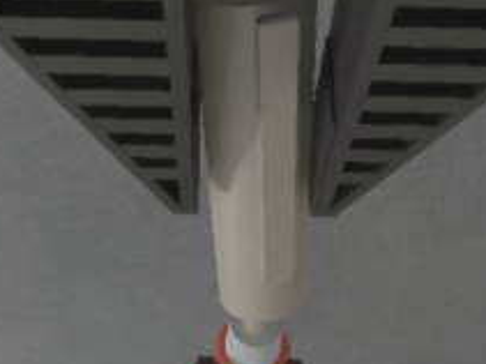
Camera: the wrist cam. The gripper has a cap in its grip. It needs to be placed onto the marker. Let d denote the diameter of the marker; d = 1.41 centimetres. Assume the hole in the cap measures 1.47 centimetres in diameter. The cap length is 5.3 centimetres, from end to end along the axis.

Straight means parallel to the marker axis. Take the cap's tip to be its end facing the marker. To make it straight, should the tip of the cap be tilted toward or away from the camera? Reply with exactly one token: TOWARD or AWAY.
AWAY
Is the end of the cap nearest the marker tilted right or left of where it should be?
right
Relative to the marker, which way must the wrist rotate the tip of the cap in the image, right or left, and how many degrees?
Left, 9 degrees
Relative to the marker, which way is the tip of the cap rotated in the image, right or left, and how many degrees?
Right, 9 degrees
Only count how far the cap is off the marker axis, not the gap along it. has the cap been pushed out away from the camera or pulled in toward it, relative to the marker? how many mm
pulled in toward the camera, 2.3 mm
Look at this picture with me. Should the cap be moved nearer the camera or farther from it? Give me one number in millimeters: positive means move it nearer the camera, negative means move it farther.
-2.3 mm
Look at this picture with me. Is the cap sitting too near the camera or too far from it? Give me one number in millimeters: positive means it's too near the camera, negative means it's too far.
+2.3 mm
